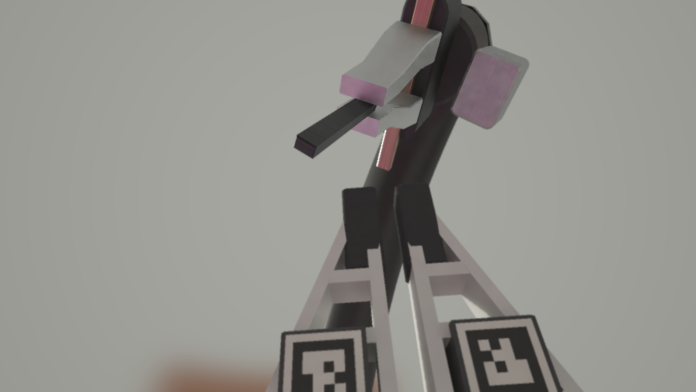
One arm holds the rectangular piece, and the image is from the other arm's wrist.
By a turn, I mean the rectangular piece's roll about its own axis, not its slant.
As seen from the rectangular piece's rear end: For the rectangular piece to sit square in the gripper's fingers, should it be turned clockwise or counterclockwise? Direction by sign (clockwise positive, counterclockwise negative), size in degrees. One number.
11
